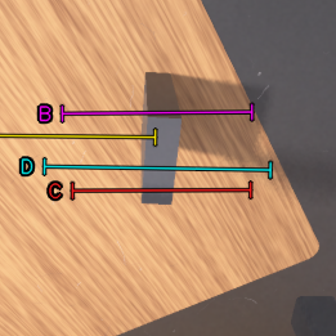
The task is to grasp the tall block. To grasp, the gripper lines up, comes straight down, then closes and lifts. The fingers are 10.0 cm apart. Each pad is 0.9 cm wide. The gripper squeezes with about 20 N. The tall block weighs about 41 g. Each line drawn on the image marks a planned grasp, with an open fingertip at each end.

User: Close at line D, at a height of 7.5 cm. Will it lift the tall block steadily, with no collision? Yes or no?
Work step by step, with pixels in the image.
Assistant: Open fingertips: (44, 166) and (270, 170)
Way in: clear.
Between the pads: nothing. They close 0.4 cm short of it.
Answer: No
